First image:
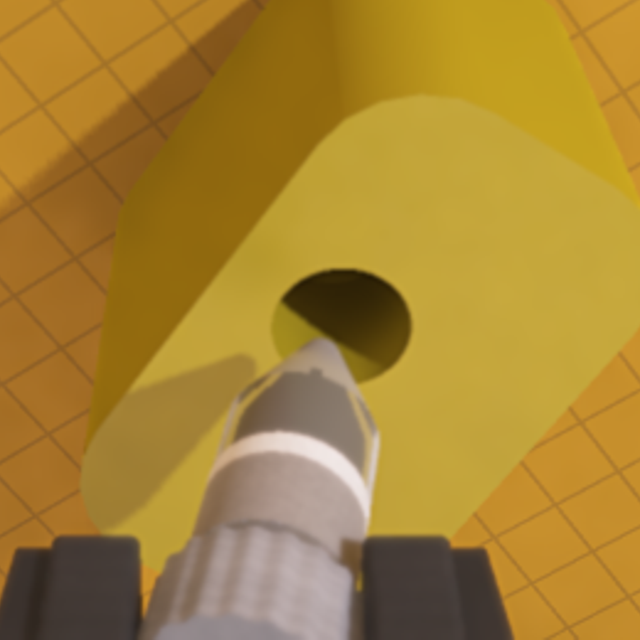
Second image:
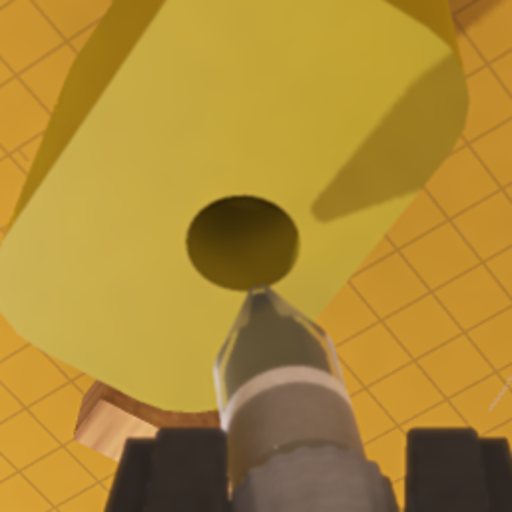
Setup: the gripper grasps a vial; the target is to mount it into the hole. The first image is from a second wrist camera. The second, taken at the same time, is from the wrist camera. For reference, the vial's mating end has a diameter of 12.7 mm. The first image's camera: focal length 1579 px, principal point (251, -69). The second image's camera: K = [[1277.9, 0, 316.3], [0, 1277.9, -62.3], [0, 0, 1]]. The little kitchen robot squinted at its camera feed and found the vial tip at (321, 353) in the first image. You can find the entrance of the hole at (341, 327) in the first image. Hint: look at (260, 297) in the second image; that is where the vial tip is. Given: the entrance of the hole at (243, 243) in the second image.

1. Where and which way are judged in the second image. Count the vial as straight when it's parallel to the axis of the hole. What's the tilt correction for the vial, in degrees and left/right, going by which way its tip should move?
10° right
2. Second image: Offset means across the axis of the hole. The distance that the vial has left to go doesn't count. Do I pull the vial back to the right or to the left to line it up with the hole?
left
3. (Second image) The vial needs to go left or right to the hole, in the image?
Left
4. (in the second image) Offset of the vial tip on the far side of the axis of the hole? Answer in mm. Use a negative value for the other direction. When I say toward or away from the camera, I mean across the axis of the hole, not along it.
2.0
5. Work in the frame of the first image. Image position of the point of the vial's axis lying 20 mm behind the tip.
(286, 507)
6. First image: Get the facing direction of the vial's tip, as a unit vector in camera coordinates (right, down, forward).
[0.18, -0.35, 0.92]
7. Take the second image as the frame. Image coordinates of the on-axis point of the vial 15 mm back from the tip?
(280, 389)
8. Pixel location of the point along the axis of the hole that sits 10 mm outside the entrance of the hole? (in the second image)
(238, 298)
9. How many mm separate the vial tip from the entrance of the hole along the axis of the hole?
6.9 mm
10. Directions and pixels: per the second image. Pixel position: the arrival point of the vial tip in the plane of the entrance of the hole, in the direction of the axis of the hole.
(262, 259)
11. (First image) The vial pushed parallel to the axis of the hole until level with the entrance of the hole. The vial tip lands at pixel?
(317, 308)
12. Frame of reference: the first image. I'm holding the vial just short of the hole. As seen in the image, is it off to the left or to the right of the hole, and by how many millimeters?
To the left, 2.1 mm
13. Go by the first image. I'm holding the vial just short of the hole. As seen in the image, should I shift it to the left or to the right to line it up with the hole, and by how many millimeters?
To the right, 2.1 mm
